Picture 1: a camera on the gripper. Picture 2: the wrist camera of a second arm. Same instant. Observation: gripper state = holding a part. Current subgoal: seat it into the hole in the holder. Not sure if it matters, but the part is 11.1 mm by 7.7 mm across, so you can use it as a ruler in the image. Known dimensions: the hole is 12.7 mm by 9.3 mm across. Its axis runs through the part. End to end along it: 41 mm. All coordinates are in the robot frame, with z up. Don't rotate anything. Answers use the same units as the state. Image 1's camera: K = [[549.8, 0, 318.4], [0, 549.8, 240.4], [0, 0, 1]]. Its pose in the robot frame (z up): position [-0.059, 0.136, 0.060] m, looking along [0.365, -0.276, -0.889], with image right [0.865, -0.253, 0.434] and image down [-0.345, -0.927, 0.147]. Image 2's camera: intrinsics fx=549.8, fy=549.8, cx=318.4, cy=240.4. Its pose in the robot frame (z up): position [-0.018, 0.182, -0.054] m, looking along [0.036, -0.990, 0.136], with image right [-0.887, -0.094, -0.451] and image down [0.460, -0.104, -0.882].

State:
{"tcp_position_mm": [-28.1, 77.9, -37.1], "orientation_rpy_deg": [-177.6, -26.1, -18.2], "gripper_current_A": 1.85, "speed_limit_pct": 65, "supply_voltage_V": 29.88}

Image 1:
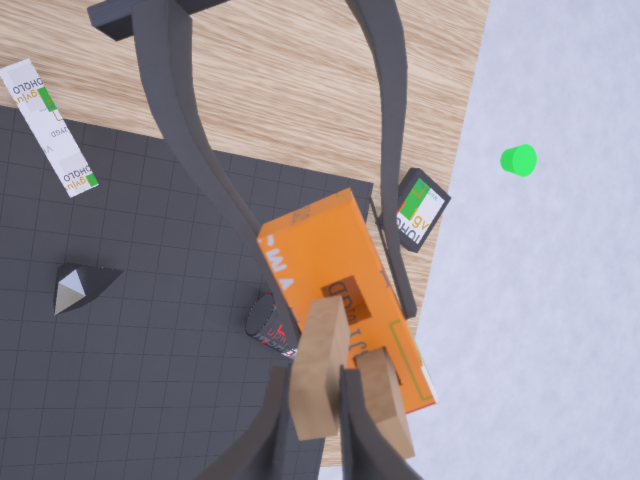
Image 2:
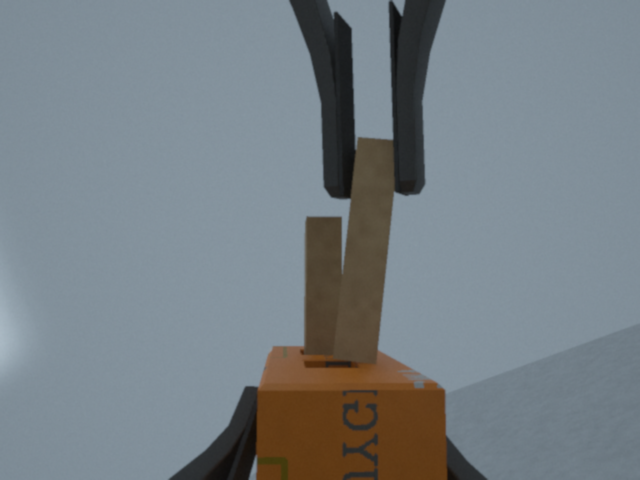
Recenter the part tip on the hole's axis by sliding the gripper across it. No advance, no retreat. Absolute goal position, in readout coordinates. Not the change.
[-24.0, 80.5, -35.0]
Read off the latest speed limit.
65%
